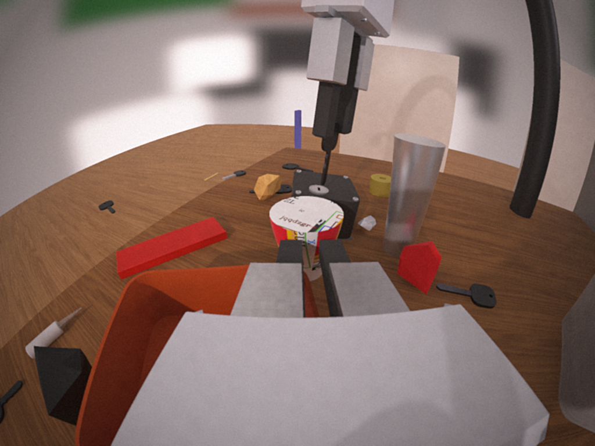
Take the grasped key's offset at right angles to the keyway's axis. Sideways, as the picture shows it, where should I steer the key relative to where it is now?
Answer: Further left
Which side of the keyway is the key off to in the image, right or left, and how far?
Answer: Right, 2.8 mm
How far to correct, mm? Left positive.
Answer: 2.8 mm
